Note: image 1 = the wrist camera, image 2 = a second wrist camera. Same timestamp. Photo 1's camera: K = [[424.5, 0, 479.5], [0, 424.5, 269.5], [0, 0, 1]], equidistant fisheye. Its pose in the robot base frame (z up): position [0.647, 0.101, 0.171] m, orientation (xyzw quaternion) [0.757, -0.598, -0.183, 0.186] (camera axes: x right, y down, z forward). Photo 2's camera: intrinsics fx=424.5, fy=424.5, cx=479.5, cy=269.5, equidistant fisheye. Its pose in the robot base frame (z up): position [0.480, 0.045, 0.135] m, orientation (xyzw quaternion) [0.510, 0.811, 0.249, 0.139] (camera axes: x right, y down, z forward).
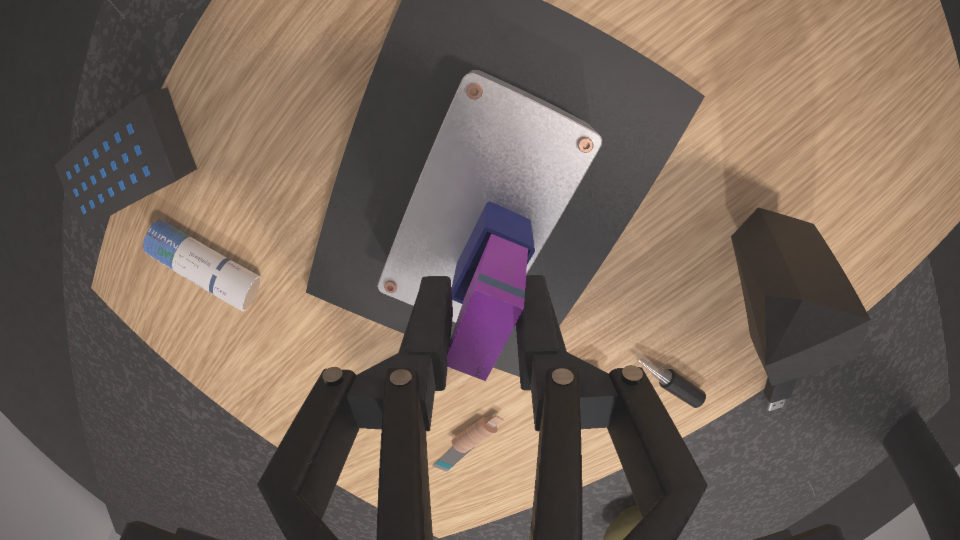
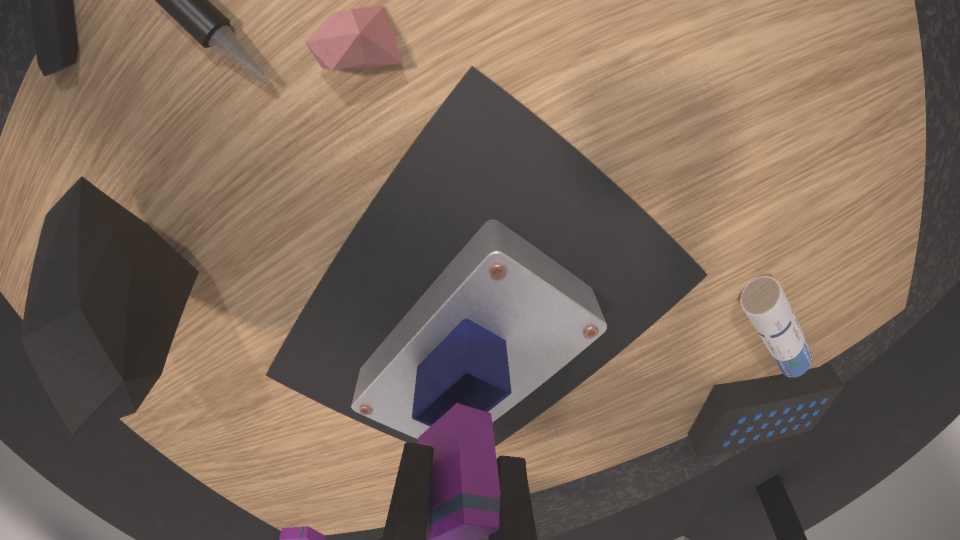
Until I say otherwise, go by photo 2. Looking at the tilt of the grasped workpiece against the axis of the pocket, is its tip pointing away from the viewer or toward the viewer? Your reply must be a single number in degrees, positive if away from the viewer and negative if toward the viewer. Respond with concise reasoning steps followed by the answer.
Tip at (452, 425)
30 mm back along its center line: (457, 516)
If it were straight, that would be at (451, 512)
The difference has a component of 4.2 px away from the viewer
At about 1.42 px/mm, that's 4.2 / 1.42 = 3.0 mm
Its tail end leans asin(3.0 / 30) = 6° that way, so its tip points toward the viewer
Answer: -6

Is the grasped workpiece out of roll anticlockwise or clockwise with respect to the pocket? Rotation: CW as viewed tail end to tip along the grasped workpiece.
anticlockwise

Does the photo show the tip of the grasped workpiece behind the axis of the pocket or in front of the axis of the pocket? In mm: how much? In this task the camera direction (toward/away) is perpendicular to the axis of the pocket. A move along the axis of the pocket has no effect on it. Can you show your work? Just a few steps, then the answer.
Photo 2: tip at (452, 425), pocket at (459, 406)
Photo 1: tip at (495, 273), pocket at (490, 274)
Let g be the gap along the axis, d the offset away from photo 2's camera, and s the offset to the right in photo 2
s ≈ -2.2 mm
In photo 2 it looks 6.3 mm out along the axis: 0.78 g + 0.62 d + 0.01 s = 6.3
In photo 1 it looks -0.4 mm out along the axis: 0.51 g - 0.84 d + 0.2 s = -0.4
Solving: g = 5.5 mm, d = 3.3 mm
Answer: behind, 3.3 mm

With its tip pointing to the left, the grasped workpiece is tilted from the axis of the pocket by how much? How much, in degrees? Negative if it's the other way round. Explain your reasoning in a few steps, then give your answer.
Tip at (452, 425)
30 mm back along its center line: (457, 516)
If it were straight, that would be at (451, 512)
The difference has a component of 6.3 px to the right
At about 3.7 px/mm, that's 6.3 / 3.7 = 1.7 mm
Its tail end leans asin(1.7 / 30) = 3° that way, so its tip points to the left
Answer: 3

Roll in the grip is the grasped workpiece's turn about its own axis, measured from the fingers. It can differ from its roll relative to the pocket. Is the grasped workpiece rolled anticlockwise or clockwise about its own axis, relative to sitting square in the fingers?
clockwise

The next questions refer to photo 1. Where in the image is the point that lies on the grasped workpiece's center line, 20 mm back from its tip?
(488, 305)

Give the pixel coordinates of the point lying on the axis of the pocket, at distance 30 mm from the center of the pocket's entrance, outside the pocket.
(487, 330)

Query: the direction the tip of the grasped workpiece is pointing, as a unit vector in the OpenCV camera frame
[0.13, -0.42, 0.90]

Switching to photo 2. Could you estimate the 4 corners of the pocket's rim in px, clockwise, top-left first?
(415, 417), (466, 372), (507, 392), (454, 434)

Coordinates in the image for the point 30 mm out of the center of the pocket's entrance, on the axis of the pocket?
(459, 490)

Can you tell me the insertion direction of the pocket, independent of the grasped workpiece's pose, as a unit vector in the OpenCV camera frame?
[-0.03, -0.55, 0.84]

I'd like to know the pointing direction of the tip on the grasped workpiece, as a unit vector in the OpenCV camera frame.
[-0.08, -0.63, 0.78]

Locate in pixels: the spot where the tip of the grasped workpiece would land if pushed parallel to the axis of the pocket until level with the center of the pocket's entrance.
(452, 412)

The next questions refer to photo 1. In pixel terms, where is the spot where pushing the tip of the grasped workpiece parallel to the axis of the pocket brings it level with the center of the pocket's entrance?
(495, 265)
